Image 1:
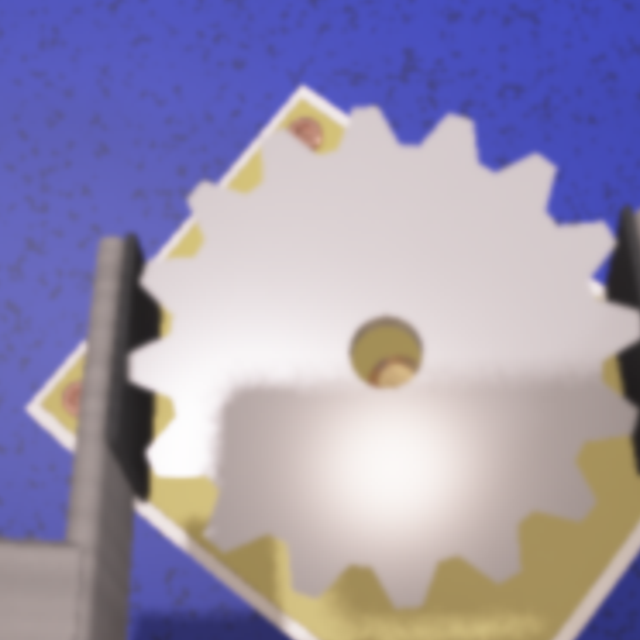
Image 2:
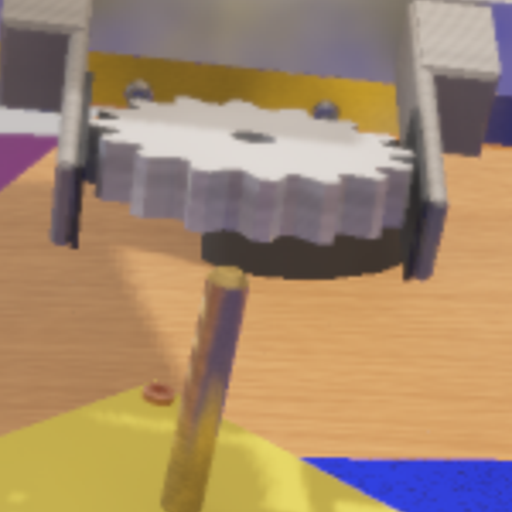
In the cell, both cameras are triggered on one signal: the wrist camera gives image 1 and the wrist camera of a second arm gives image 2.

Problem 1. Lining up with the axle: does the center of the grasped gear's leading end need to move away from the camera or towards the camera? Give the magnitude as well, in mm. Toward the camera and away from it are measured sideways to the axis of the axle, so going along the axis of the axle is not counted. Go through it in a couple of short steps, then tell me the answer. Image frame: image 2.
Leading end at (246,195), axle at (230,271)
Gap along the axis ≈ 13.2 mm
Pushed straight on, it lands at (230,271)
Its miss has a component of 0.1 px towards the camera
Scale that way ≈ 2.37 px/mm
Offset = 0.1 / 2.37 = 0.0 mm
Answer: 0.0 mm

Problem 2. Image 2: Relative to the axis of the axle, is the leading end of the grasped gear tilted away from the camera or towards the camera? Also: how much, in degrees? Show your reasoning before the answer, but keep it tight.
Leading end at (246,195)
10 mm back along its center line: (253,133)
If it were straight, that would be at (259,136)
The difference has a component of 1.9 px away from the camera
At about 2.05 px/mm, that's 1.9 / 2.05 = 0.9 mm
Its back end leans asin(0.9 / 10) = 5° that way, so its leading end points towards the camera
Answer: 5° towards

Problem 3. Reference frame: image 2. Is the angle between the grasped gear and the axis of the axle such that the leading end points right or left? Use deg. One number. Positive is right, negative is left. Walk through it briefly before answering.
Leading end at (246,195)
10 mm back along its center line: (253,133)
If it were straight, that would be at (259,136)
The difference has a component of 5.5 px left
At about 6.44 px/mm, that's 5.5 / 6.44 = 0.9 mm
Its back end leans asin(0.9 / 10) = 5° that way, so its leading end points right
Answer: 5
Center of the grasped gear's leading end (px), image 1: (386,360)
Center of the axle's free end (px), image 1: (396,382)
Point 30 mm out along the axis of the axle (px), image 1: (371,327)
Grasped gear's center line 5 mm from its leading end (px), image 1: (386,356)
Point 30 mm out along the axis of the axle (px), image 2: (267,94)
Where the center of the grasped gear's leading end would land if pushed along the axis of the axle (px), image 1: (396,381)

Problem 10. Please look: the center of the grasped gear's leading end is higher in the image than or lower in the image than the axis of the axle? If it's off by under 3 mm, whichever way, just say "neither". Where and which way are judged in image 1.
neither
